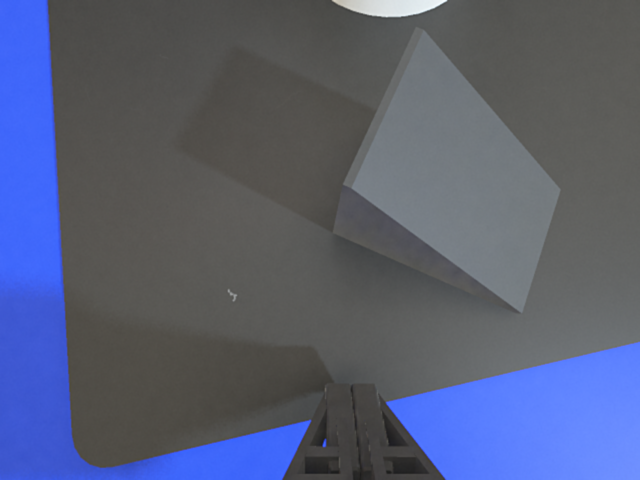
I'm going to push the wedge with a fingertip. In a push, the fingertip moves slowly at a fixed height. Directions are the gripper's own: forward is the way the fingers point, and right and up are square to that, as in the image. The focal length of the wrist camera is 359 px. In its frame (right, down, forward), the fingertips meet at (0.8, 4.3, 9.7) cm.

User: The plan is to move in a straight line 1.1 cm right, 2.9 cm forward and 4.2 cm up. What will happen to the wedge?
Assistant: It slides, and turns clockwise by about 10° (seen from above).
